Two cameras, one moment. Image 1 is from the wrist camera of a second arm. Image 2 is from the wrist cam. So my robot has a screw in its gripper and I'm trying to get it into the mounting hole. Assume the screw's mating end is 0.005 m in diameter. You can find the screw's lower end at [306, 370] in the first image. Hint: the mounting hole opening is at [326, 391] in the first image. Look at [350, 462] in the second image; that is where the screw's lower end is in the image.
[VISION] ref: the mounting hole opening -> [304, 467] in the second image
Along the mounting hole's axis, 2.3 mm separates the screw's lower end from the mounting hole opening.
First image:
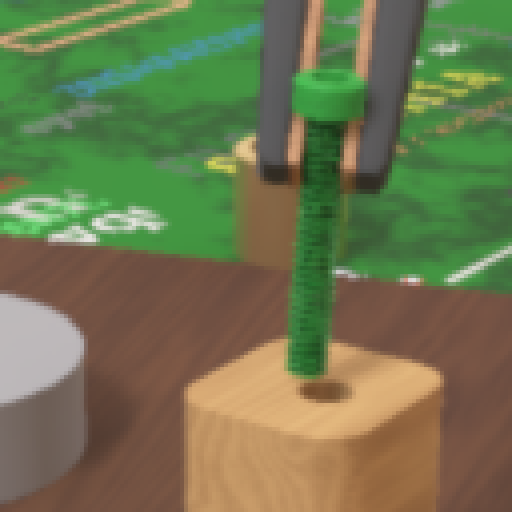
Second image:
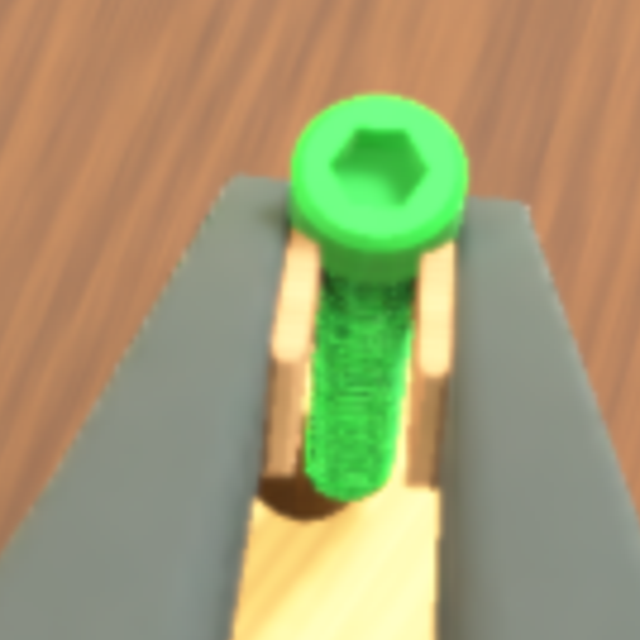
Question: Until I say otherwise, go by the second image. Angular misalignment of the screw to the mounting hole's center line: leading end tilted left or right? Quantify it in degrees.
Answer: Right, 3°
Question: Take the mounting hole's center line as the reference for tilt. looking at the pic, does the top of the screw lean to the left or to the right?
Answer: left
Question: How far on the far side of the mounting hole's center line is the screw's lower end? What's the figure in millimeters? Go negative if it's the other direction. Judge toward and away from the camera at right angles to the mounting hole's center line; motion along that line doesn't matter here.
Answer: 0.0
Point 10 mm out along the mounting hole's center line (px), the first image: [328, 307]
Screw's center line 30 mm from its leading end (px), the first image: [327, 111]
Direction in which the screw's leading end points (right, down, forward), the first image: [-0.05, 0.92, 0.39]
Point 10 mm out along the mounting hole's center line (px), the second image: [319, 394]
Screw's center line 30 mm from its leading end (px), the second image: [375, 207]
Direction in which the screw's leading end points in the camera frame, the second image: [0.03, 0.39, 0.92]
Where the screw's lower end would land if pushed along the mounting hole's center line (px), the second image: [346, 477]
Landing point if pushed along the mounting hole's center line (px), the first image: [305, 389]
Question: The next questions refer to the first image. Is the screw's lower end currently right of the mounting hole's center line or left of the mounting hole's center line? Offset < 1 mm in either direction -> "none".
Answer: Left
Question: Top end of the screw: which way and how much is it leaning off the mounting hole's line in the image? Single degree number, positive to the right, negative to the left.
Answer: 3°
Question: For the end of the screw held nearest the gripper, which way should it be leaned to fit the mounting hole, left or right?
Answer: left
